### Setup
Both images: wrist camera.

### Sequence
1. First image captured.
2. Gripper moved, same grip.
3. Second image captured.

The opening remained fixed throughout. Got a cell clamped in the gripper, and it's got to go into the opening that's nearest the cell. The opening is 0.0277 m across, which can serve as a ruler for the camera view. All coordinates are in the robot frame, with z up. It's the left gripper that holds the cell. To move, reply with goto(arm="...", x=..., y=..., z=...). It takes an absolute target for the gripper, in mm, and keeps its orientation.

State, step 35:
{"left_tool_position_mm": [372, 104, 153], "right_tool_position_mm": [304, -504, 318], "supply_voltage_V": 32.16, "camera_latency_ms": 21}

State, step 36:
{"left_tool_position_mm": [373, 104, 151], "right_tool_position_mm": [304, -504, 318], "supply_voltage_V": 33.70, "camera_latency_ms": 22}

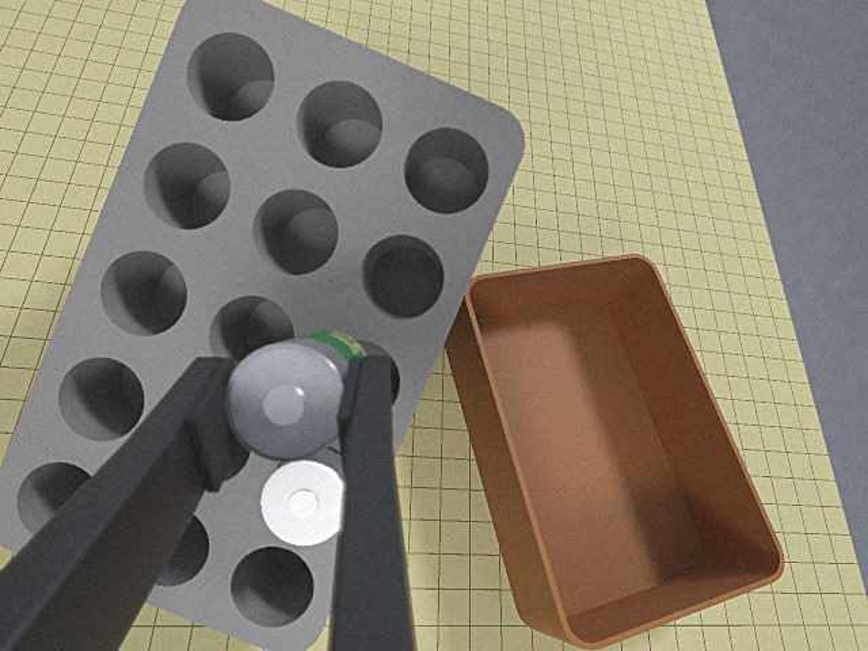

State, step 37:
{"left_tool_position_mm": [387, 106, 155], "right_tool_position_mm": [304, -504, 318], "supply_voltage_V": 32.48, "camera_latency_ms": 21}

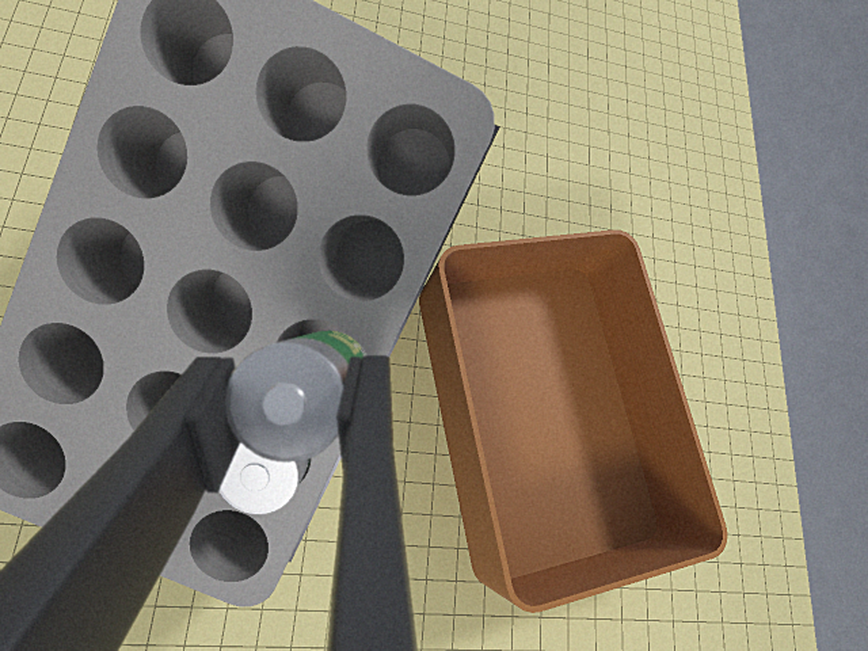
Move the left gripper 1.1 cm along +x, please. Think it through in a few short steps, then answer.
Now at [387, 106, 155]
Move by [11, 0, 0]
x: 387 + 11 = 398
y: 106 + 0 = 106
z: 155 + 0 = 155
So: goto(arm="left", x=398, y=106, z=155)
